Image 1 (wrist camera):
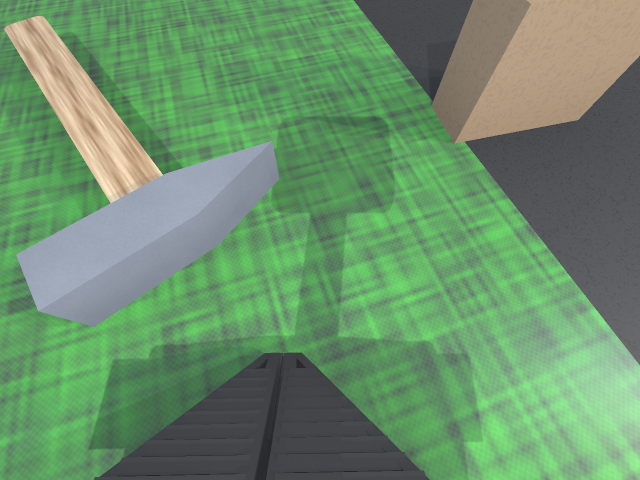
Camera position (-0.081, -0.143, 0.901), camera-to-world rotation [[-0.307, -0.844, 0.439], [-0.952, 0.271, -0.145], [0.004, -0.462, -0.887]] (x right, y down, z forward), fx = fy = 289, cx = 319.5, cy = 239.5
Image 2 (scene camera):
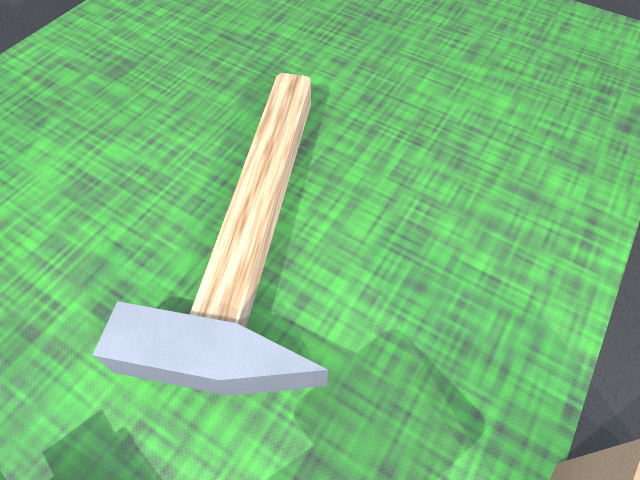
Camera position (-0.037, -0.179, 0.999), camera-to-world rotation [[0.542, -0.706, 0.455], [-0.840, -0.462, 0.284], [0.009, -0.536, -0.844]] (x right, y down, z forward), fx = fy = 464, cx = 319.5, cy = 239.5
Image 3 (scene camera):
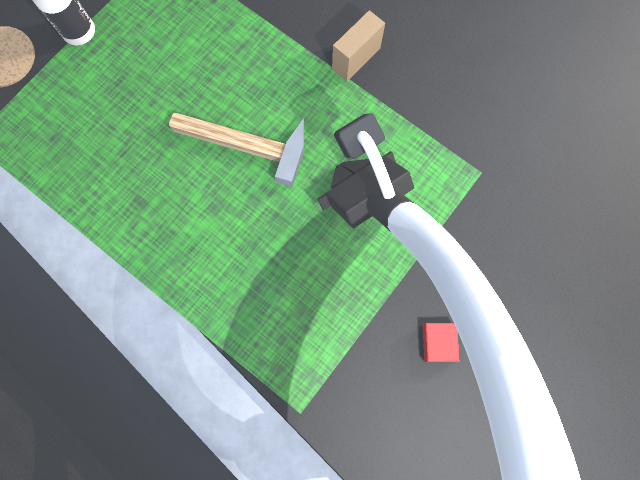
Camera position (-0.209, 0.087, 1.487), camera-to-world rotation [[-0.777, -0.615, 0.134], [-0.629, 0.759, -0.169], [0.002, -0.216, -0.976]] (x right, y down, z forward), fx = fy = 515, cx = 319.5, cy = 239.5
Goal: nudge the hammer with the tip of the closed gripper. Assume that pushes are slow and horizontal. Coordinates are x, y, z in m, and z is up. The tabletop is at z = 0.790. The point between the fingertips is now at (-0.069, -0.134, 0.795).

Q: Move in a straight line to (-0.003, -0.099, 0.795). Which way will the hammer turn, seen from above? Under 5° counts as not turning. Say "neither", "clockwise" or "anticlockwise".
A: neither
